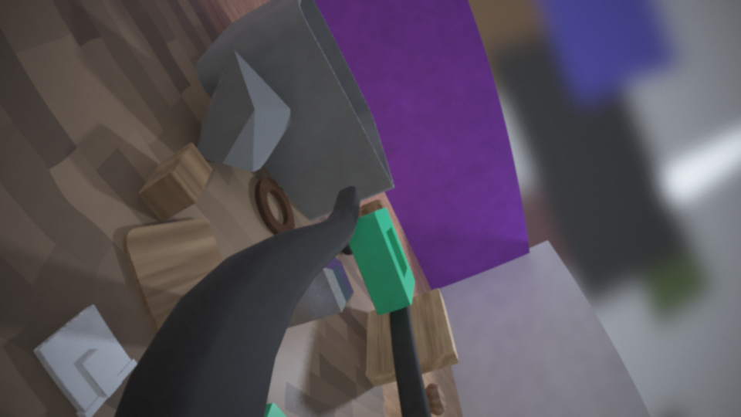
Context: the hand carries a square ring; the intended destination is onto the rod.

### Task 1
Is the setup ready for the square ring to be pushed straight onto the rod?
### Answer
Not yet. Shift the square ring 3 mm toward the bottom of the picture and 6 mm nearer to the camera. Then guide it straight on.
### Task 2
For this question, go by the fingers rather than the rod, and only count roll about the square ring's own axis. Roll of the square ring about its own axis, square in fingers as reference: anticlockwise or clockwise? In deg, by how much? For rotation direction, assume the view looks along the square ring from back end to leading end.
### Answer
22° clockwise
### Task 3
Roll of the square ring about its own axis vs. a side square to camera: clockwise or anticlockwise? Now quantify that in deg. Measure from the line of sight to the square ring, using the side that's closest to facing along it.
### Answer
8° anticlockwise
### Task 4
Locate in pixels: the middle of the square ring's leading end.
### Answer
(368, 261)
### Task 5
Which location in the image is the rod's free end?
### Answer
(343, 281)
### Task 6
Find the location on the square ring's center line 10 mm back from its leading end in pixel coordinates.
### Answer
(395, 251)
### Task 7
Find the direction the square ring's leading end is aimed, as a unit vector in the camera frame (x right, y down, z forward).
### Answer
[-0.92, 0.36, 0.17]
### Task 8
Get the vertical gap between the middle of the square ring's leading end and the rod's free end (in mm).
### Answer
9
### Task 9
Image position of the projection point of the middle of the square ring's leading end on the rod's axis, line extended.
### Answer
(367, 273)
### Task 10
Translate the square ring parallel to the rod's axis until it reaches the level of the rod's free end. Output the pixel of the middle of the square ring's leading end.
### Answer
(345, 269)
